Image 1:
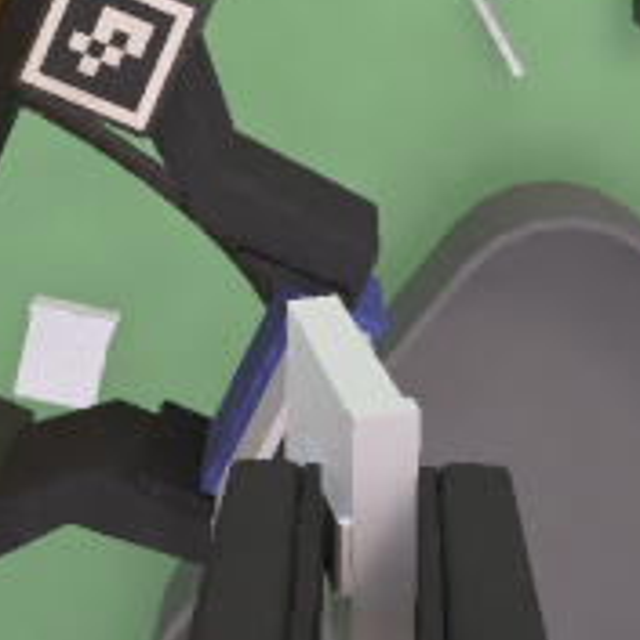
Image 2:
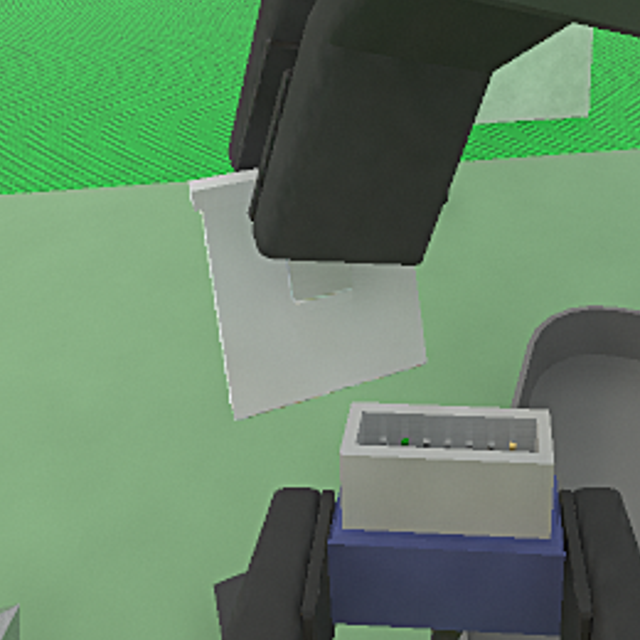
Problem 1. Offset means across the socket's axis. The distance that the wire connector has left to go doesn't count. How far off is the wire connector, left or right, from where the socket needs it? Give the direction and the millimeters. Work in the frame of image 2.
12.9 mm left
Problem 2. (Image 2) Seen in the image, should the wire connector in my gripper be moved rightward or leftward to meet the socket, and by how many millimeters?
Rightward, 12.9 mm
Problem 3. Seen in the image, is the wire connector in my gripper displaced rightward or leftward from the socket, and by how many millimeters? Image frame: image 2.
Leftward, 12.9 mm
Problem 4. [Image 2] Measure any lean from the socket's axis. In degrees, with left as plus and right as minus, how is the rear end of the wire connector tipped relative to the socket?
+6.1°
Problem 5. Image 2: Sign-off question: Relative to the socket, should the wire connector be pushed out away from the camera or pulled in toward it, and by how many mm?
Out away from the camera, 2.6 mm
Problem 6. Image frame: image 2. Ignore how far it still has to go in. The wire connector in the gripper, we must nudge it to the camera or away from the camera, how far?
Away from the camera, 2.6 mm.
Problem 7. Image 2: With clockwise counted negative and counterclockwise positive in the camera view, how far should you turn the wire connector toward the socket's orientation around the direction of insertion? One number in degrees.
-25.2°
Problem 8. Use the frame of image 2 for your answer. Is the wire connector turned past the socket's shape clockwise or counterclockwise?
counterclockwise
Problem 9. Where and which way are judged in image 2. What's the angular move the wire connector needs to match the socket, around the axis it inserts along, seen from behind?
25.2 degrees clockwise
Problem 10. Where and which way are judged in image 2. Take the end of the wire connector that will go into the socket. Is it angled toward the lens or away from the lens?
Toward the lens
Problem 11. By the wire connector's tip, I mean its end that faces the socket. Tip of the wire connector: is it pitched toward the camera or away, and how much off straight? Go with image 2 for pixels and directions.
Toward, 12.5°
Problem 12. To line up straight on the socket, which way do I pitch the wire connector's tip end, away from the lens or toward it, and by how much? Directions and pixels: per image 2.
Away from the lens, 12.5°
